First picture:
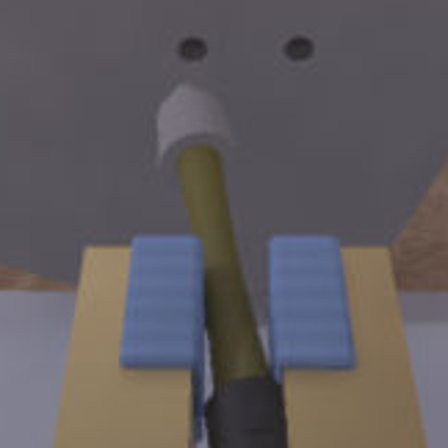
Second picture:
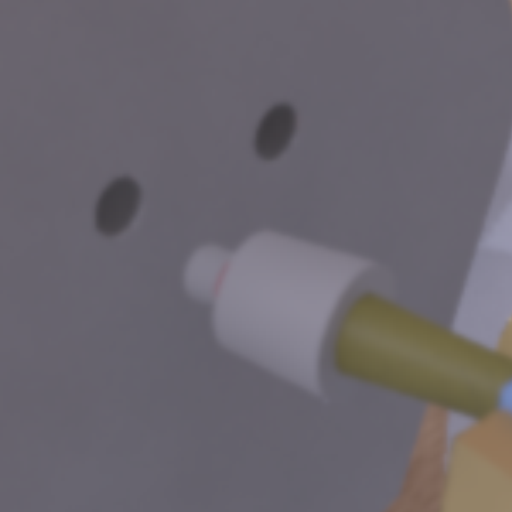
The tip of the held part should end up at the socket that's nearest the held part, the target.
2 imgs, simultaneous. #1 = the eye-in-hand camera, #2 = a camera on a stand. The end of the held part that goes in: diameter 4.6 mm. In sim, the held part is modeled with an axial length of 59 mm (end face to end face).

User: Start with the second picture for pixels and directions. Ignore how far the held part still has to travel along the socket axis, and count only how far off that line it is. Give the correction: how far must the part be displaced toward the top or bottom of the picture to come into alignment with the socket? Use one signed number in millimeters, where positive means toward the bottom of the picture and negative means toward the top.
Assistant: -1.5 mm
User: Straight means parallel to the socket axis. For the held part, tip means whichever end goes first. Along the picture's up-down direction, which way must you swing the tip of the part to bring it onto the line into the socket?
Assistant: Upward
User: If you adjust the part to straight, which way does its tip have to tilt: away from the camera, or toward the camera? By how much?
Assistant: Away from the camera, 9 degrees
